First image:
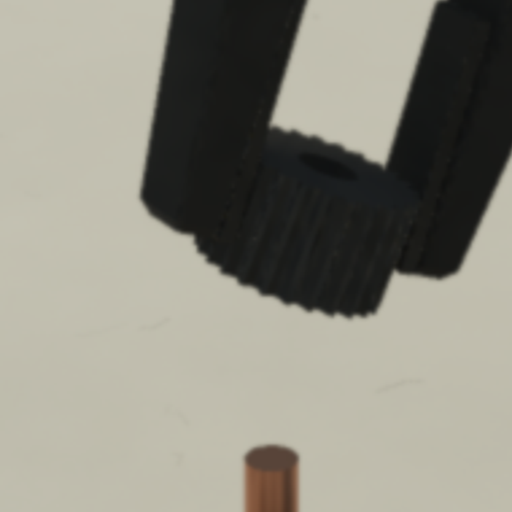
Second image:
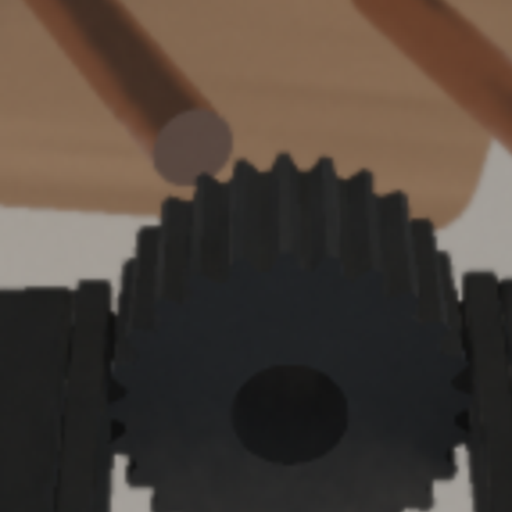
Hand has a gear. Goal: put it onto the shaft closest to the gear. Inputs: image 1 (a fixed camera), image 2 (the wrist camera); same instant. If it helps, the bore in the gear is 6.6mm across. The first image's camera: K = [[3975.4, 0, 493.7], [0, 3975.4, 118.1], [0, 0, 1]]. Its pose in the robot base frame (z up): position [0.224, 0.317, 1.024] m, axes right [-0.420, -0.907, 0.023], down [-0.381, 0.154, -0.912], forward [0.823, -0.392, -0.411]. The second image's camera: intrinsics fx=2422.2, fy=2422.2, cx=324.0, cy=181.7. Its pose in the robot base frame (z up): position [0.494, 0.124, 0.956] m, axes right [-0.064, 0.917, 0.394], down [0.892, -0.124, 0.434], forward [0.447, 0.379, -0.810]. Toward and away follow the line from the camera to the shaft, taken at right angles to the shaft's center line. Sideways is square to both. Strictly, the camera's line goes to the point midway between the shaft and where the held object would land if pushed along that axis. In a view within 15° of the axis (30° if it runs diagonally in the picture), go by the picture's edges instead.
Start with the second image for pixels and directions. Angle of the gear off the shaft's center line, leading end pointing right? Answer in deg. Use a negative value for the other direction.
+17
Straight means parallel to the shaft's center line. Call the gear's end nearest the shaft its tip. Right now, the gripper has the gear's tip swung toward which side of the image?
Right
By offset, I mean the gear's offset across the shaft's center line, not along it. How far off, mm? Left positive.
2 mm
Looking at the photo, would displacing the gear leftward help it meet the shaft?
No
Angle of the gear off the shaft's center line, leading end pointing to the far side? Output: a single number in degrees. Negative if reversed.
+13
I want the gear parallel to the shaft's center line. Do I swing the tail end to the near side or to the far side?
Far side
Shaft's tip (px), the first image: (271, 458)
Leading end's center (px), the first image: (286, 273)
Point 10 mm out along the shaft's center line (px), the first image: (271, 374)
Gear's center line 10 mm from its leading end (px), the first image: (320, 187)
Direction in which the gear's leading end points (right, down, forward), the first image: [-0.36, 0.90, 0.24]
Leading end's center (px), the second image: (287, 305)
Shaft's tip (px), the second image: (193, 148)
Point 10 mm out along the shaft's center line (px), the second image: (247, 214)
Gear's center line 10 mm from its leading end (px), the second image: (289, 392)
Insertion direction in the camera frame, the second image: [-0.39, -0.43, 0.81]
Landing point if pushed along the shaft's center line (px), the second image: (167, 156)
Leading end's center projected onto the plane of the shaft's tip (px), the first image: (286, 453)
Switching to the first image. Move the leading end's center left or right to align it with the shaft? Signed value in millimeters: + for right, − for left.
-2
